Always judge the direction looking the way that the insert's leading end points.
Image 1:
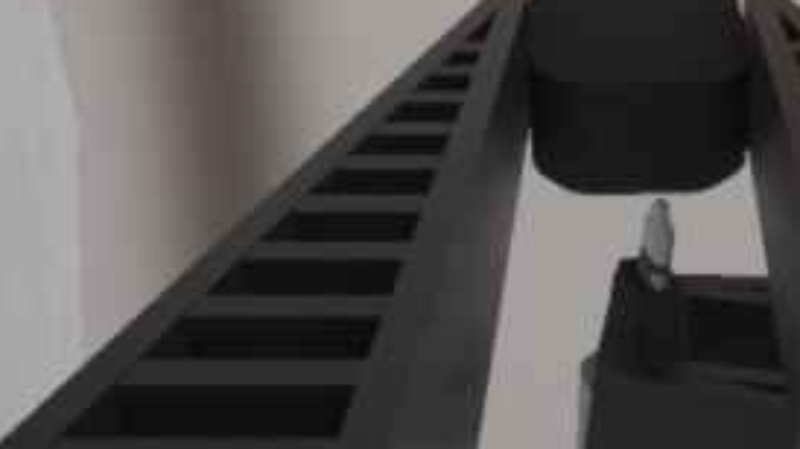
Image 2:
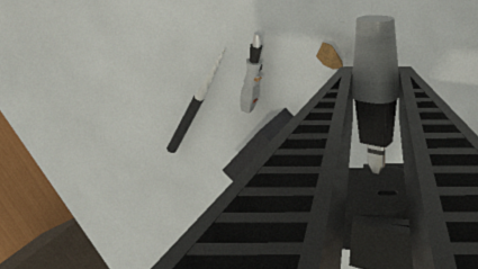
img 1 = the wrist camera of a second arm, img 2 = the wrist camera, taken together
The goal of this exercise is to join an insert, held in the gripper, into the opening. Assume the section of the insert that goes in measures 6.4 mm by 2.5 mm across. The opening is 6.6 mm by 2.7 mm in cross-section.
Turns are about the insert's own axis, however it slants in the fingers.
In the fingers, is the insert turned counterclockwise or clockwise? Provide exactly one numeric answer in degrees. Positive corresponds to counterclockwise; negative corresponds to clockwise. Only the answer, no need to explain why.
-27
